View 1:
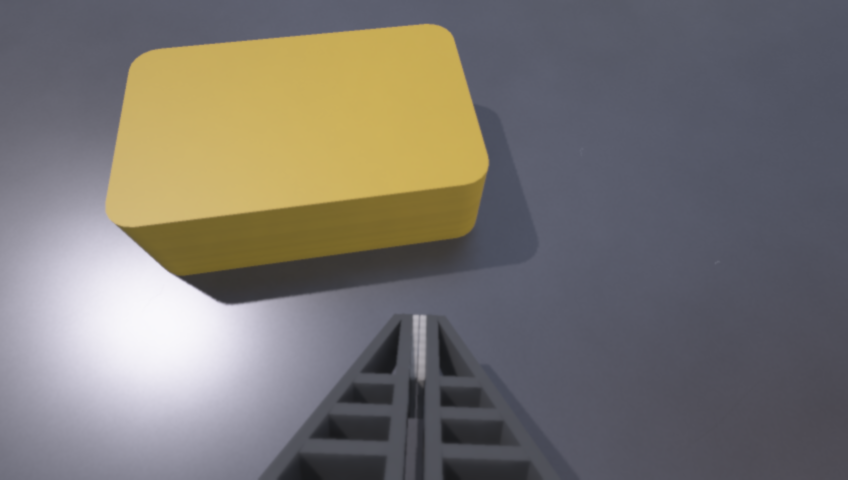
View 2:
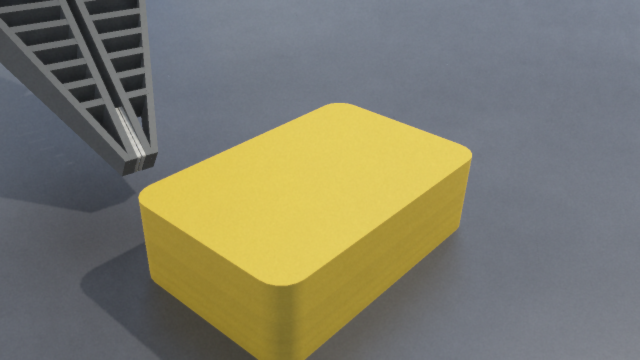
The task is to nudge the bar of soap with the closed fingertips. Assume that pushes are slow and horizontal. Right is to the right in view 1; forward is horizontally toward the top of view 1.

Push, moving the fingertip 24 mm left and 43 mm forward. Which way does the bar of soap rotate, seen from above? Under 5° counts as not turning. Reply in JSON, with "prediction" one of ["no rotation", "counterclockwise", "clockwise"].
{"prediction": "no rotation"}

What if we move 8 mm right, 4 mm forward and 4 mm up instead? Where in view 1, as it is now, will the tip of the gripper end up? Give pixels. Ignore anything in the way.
(457, 311)

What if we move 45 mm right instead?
(618, 334)
